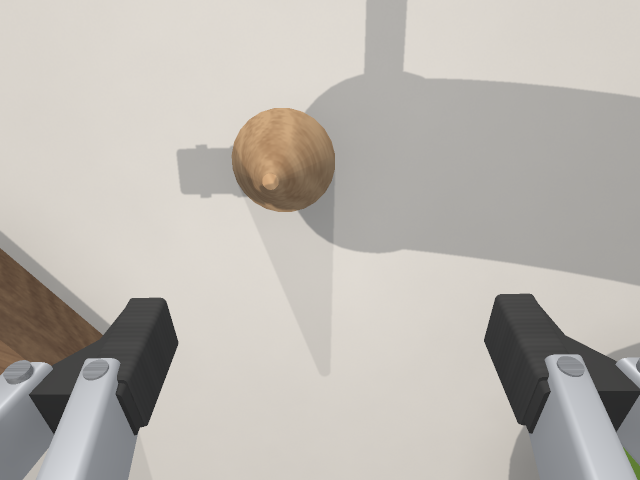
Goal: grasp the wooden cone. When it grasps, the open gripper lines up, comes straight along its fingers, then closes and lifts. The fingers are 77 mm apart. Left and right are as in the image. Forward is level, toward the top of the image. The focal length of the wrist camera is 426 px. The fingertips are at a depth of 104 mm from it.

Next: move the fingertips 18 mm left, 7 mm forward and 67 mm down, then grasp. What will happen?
A finger catches its edge, and pushes it aside.
